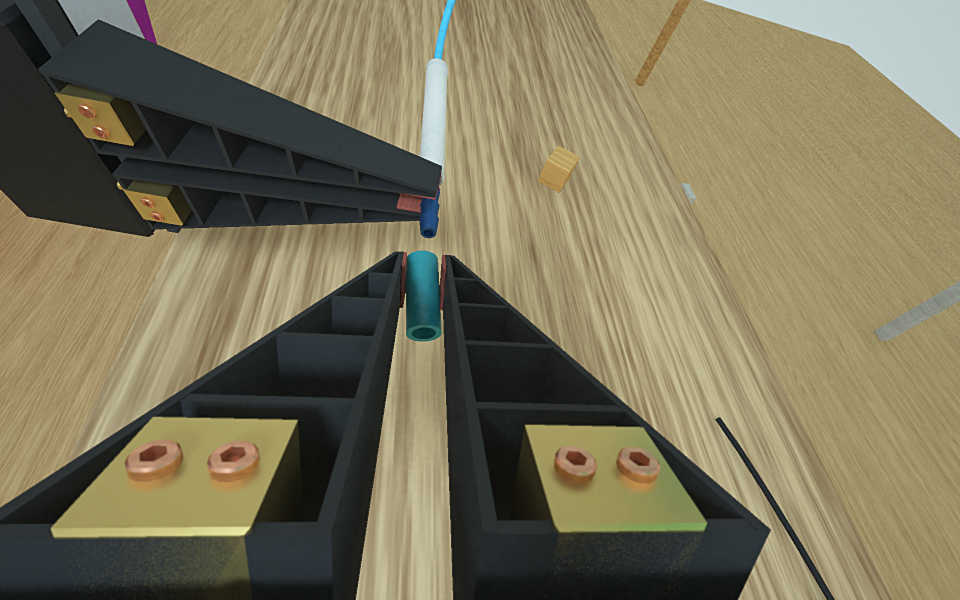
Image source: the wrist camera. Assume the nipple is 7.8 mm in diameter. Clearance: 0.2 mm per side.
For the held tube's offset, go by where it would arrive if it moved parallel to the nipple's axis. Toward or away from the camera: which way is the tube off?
Away from the camera
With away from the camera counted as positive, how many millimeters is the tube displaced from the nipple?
1 mm
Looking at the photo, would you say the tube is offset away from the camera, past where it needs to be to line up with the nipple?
Yes
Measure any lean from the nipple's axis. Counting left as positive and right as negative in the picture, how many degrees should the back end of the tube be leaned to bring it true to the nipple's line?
4°
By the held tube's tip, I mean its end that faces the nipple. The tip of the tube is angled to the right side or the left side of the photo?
It is angled to the left side.
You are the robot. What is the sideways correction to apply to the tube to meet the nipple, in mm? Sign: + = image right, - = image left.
+2 mm
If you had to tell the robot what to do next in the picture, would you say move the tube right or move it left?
I'd say move it right.
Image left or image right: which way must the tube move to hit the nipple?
Image right
